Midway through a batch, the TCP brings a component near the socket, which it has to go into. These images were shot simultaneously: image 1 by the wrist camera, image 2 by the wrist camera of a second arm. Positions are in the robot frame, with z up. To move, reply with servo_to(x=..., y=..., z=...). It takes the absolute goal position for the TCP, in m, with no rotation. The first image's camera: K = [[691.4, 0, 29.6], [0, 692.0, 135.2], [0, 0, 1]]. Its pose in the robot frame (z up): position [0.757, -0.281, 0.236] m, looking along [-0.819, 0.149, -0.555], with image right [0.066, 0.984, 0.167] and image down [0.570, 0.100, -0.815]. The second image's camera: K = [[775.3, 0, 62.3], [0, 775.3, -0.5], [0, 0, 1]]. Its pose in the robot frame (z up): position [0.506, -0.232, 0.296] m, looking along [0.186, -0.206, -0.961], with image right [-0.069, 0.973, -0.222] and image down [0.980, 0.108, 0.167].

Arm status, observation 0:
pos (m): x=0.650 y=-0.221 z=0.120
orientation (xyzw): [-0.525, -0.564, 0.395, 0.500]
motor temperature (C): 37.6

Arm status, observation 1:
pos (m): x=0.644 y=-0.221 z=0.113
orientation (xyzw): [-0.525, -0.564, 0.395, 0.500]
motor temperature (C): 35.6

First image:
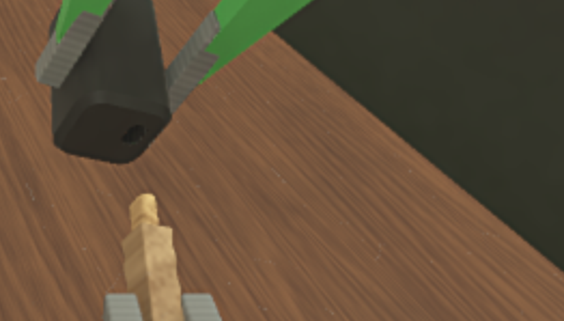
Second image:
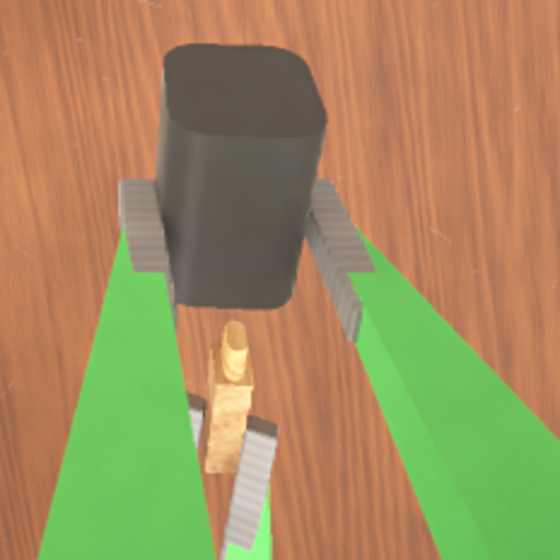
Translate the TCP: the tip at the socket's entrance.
servo_to(x=0.623, y=-0.221, z=0.120)
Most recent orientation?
[-0.525, -0.564, 0.395, 0.500]
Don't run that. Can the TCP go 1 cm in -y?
servo_to(x=0.644, y=-0.231, z=0.113)
